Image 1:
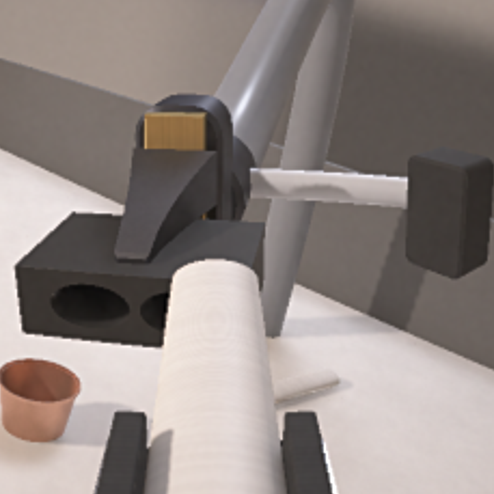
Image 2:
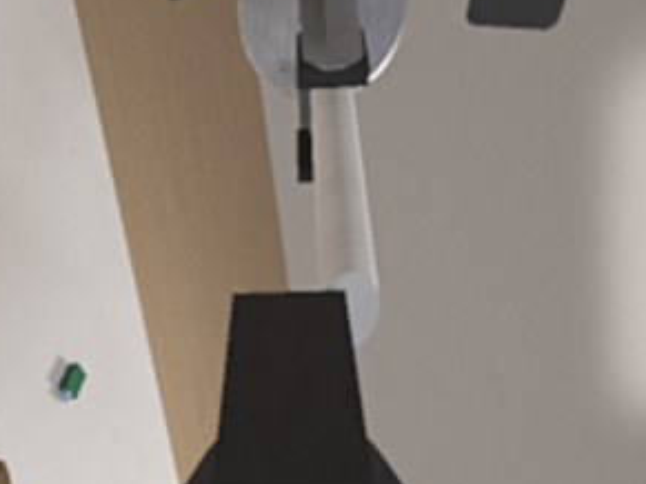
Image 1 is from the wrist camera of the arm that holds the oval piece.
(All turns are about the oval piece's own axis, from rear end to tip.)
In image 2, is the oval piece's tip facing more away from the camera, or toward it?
toward

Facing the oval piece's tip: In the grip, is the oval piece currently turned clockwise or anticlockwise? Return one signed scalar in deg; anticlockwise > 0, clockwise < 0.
0.0
